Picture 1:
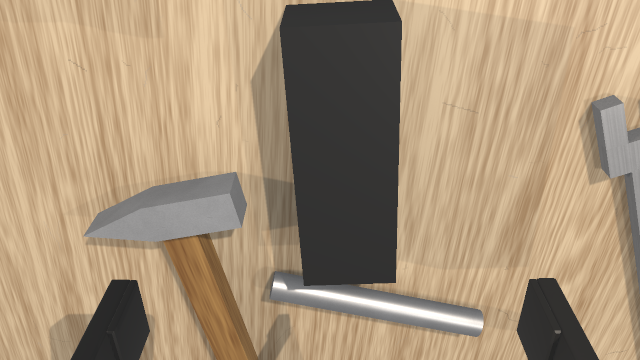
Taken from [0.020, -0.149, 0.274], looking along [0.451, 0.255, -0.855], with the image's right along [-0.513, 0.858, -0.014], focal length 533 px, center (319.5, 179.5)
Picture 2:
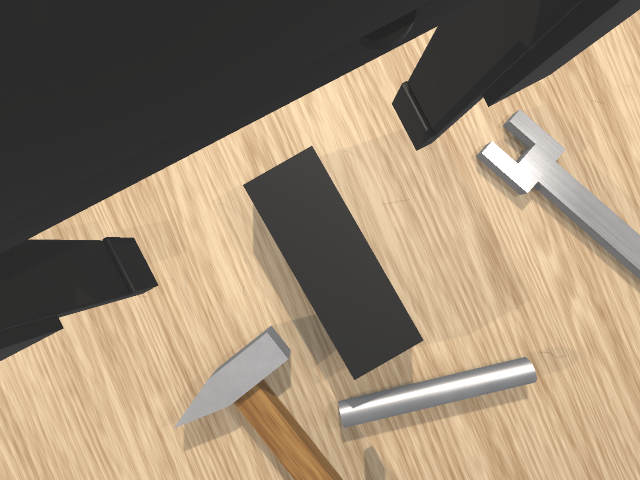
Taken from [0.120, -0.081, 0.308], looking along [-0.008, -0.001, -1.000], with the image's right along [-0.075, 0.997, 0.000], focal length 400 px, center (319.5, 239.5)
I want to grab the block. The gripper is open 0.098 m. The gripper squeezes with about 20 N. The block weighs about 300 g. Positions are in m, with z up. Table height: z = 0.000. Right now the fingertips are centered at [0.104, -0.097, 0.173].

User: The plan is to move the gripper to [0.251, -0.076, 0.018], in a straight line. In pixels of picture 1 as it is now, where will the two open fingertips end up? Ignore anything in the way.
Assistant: [162, 287] and [314, 286]

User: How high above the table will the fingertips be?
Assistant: 0.018 m

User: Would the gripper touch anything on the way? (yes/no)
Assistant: yes

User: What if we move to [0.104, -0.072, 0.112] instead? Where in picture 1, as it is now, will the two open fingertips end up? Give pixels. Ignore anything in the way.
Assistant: [257, 213] and [522, 212]

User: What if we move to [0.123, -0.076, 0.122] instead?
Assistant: [219, 261] and [486, 260]
